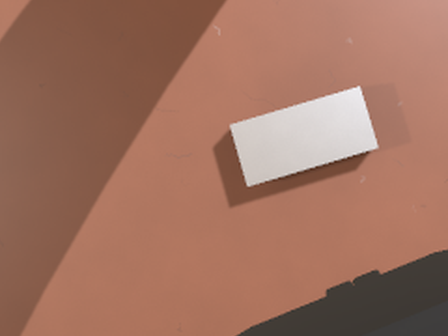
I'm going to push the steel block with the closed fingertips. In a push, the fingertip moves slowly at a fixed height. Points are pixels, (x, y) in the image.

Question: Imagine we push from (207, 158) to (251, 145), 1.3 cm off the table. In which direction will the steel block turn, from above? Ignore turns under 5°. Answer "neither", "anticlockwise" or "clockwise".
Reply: neither
